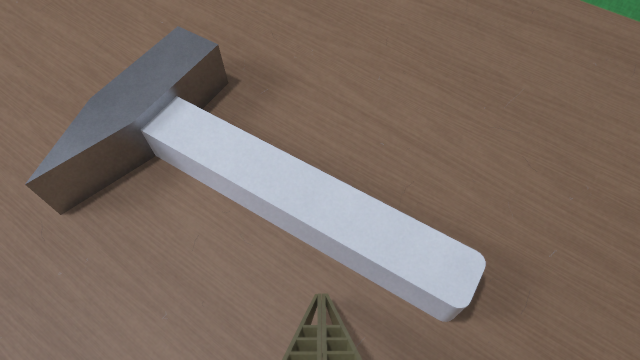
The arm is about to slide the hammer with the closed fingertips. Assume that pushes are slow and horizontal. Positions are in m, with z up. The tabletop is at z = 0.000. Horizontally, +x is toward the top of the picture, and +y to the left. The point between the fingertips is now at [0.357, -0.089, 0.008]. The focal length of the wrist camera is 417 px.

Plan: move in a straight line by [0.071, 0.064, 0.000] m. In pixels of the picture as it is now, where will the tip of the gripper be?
[198, 160]

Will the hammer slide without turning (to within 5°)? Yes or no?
No
